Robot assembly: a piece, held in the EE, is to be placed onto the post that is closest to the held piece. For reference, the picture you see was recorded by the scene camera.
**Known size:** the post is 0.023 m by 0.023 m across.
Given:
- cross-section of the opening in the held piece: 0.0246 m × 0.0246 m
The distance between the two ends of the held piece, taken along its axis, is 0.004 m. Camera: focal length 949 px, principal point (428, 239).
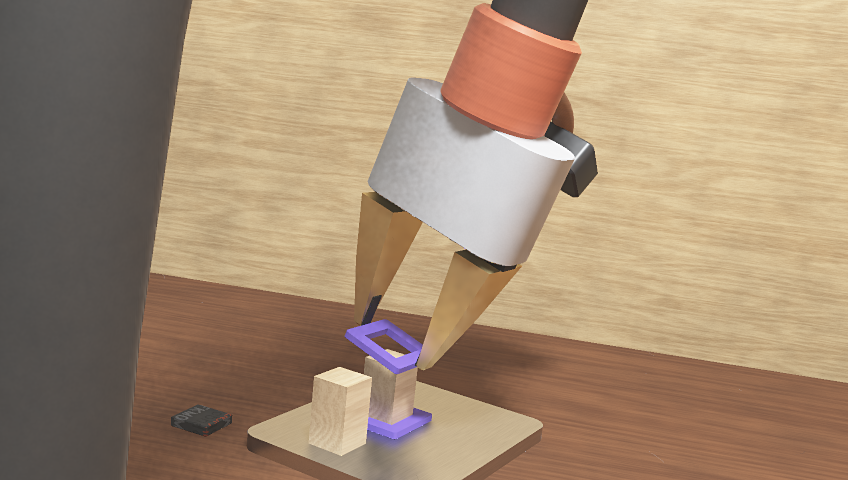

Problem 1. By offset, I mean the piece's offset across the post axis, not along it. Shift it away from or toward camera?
Away
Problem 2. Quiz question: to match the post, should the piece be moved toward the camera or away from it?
Away from it
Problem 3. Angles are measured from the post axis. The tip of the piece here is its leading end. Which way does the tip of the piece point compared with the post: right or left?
Left
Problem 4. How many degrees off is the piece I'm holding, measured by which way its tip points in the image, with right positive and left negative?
-16°
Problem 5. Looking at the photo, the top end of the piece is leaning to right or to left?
right
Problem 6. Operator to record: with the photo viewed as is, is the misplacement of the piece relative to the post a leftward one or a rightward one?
Leftward
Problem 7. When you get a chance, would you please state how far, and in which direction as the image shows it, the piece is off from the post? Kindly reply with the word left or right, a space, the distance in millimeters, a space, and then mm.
left 2 mm
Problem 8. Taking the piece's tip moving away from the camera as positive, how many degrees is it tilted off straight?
9°
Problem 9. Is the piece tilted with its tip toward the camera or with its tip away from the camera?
It's tilted 9° with its tip away from the camera.
